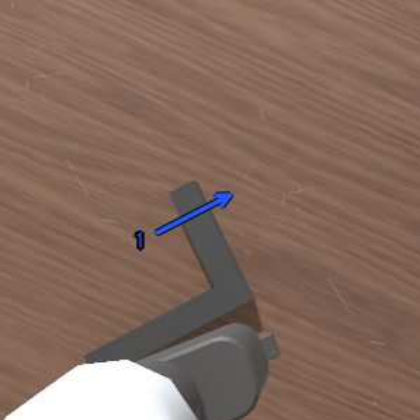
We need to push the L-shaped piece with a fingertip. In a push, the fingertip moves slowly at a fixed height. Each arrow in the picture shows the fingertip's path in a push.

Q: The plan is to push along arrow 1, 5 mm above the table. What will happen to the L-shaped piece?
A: It slides, and turns clockwise by about 30° (seen from above).

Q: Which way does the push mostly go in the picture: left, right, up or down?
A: right

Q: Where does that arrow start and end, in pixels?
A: From (157, 232) to (229, 195)
